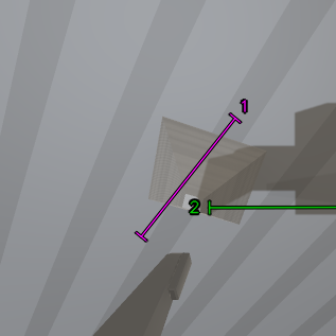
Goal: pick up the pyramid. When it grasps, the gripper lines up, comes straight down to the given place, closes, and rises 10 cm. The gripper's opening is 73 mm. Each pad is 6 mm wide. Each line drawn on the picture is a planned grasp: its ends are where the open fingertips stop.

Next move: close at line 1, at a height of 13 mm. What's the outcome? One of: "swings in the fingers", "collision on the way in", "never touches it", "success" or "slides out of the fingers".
slides out of the fingers
